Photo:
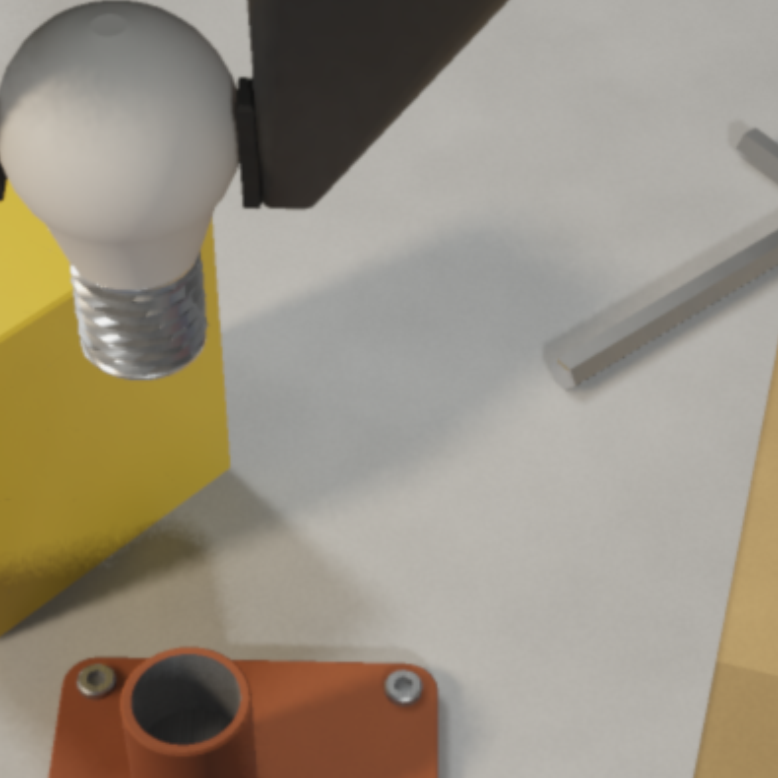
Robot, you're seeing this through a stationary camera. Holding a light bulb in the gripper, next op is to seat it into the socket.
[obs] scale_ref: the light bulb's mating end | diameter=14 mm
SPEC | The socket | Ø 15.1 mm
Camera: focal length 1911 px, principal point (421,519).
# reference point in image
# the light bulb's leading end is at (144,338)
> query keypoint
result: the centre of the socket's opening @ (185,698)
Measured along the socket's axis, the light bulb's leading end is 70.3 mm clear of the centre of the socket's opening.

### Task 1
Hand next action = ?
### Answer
It's lined up and straight, so push it straight in.
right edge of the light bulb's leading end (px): (206,331)
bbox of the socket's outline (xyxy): [130, 654, 240, 745]
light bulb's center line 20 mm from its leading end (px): (128,198)
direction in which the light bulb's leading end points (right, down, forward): [-0.03, 0.63, 0.77]
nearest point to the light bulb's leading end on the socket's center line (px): (143,339)
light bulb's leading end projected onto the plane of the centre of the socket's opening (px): (186,697)
